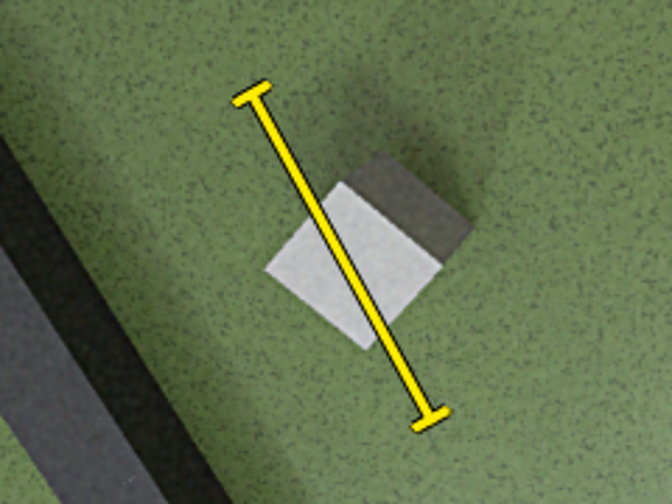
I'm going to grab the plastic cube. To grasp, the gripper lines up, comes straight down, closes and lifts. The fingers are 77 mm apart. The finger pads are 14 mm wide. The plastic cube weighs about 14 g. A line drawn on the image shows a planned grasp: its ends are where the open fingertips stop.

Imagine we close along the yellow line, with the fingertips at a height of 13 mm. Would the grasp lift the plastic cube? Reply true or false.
true
